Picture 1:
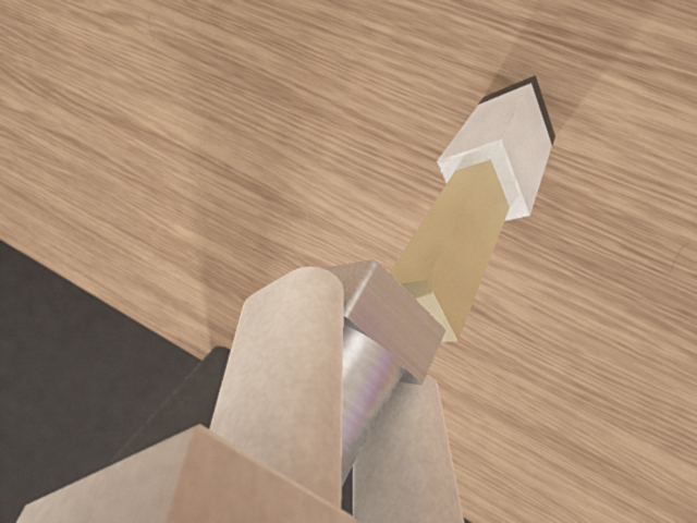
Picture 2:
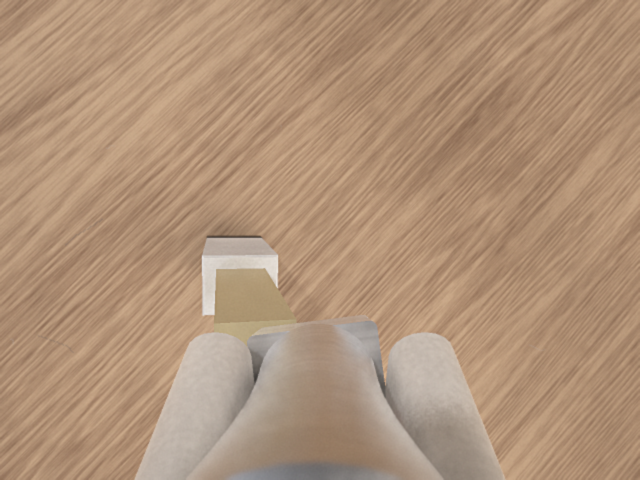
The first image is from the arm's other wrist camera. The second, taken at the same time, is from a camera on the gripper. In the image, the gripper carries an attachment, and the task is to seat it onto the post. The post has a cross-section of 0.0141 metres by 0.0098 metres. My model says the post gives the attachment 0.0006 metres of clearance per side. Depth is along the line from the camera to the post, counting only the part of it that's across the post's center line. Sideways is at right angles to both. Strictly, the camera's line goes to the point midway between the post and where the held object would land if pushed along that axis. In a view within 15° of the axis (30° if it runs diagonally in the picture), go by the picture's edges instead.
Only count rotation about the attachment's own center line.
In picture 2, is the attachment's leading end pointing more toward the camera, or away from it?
Away
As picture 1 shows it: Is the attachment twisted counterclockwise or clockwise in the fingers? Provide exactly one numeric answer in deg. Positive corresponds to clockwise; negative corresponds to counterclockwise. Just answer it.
-7
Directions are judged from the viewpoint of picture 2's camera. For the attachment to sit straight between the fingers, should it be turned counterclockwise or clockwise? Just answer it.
Clockwise
